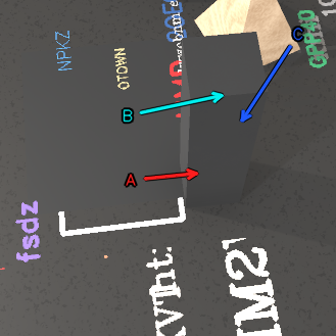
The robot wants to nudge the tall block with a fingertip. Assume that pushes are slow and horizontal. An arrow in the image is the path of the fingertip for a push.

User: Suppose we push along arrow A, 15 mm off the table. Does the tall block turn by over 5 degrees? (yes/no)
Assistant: no
